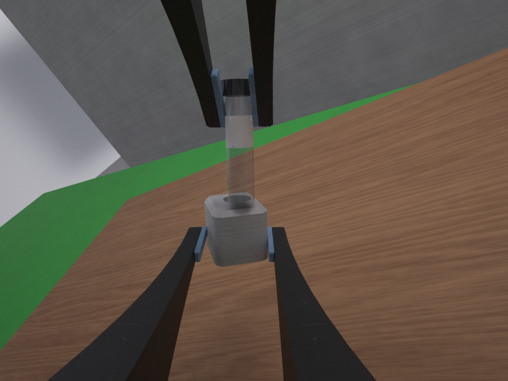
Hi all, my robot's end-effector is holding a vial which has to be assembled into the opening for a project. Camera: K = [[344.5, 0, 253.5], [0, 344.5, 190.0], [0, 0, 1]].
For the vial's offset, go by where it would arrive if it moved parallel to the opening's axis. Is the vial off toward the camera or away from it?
toward
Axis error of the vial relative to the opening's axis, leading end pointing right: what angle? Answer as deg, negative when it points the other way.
0
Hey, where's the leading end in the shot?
(241, 206)
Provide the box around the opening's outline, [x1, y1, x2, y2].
[223, 195, 251, 202]
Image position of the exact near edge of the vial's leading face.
(241, 209)
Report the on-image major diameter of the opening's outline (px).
28 px
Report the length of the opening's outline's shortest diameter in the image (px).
8 px
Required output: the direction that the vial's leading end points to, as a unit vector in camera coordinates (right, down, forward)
[0.02, 0.98, 0.21]
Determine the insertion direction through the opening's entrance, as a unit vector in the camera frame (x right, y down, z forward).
[0.02, 0.97, 0.25]
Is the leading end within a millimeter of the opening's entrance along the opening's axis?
yes
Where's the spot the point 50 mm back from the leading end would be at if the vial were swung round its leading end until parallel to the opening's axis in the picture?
(237, 88)
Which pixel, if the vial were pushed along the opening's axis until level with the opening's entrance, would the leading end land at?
(241, 206)
